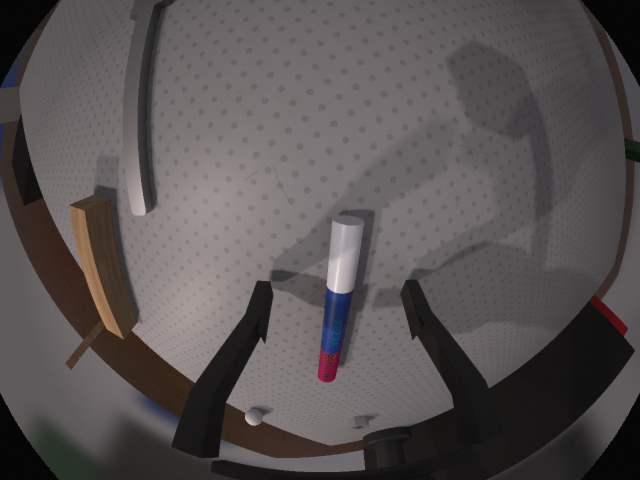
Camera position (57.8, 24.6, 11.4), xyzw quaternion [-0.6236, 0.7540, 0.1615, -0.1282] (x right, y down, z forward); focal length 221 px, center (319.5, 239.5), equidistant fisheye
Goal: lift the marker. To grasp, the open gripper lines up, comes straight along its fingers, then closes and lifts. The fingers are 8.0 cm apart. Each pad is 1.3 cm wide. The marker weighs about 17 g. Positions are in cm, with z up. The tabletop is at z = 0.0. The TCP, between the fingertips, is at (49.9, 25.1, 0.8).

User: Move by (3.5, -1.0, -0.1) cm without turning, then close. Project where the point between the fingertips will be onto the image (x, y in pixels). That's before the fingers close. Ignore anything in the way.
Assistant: (348, 230)

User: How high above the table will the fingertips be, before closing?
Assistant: 0.7 cm

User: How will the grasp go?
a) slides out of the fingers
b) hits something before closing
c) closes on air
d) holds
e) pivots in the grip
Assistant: d
